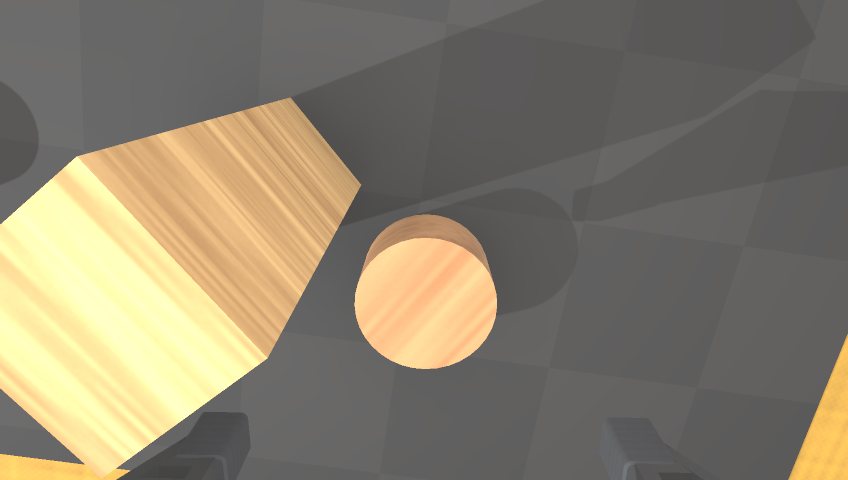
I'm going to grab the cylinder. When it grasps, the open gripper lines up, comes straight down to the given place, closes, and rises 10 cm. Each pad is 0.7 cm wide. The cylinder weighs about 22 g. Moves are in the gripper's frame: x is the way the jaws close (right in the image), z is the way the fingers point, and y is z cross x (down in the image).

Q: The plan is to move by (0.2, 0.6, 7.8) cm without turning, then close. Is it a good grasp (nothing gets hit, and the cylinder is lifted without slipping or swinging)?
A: Yes

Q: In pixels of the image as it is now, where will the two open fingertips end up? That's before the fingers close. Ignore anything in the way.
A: (325, 304) and (539, 307)

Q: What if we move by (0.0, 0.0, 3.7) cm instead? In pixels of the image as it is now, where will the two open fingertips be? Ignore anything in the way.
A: (290, 347) and (561, 350)

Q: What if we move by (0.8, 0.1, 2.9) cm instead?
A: (315, 365) and (598, 368)

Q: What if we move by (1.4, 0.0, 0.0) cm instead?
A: (315, 432) and (666, 436)
